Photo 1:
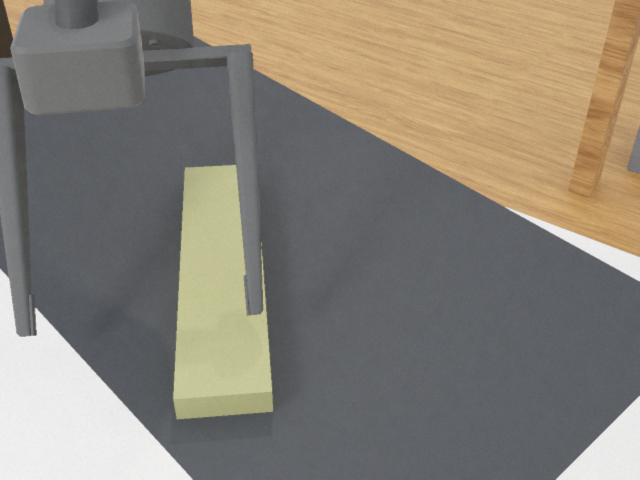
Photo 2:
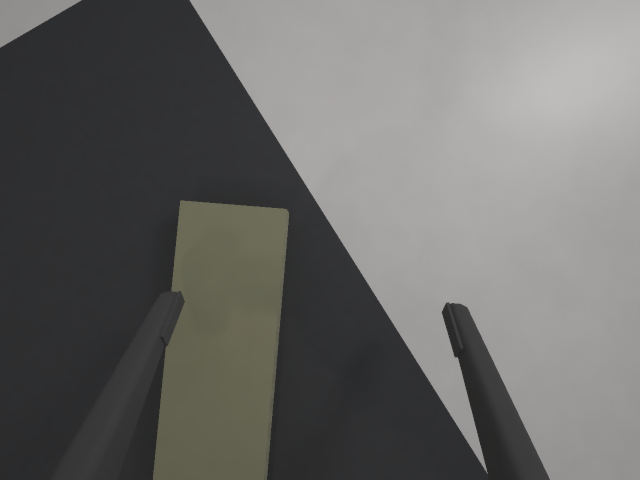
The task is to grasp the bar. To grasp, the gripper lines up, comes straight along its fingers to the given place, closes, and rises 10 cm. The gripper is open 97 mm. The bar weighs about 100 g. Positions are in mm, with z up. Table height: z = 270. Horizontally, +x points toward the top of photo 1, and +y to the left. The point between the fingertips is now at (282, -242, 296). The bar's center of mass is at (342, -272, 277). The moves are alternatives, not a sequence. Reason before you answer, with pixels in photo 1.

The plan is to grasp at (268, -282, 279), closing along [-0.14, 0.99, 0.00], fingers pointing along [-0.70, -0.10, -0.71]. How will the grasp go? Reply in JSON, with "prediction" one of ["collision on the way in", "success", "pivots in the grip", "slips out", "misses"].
Open fingertips: (122, 384) and (331, 363)
Their height above the table: 9 mm
Way in: clear.
The fingers overlap it by 10 mm from their tips.
Width at the pads: 43 mm
Once gripped, the pads press on it head-on.
Weight: about 100 g
Center of mass: (222, 271)
The pads can hold that.
Answer: {"prediction": "success"}

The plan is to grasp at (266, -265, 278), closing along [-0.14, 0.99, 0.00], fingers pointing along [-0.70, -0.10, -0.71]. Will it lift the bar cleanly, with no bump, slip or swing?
Open fingertips: (85, 390) and (296, 368)
Their height above the table: 8 mm
Way in: clear.
The fingers overlap it by 11 mm from their tips.
Width at the pads: 45 mm
Once gripped, the pads press on it about 10° from head-on.
Weight: about 100 g
Center of mass: (222, 271)
The pads can hold that.
Answer: Yes.

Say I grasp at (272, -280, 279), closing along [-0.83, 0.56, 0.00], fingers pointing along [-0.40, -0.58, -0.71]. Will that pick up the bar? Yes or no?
Open fingertips: (151, 437) and (284, 307)
Their height above the table: 9 mm
Way in: clear.
The fingers overlap it by 10 mm from their tips.
They meet a corner or a slope.
That's too steep for friction to hold.
Answer: No

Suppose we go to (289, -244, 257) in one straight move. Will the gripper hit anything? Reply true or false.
Path of the gripper's tip: (142, 325) to (158, 371)
Height above the table: 26 mm to -13 mm
After 10 mm, a finger hits the bar at (249, 328).
Answer: true

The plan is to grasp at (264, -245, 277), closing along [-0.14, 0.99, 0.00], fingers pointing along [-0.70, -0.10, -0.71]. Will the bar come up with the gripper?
Open fingertips: (39, 395) and (251, 373)
Their height above the table: 7 mm
Way in: a finger hits the bar at (250, 347).
Answer: No.
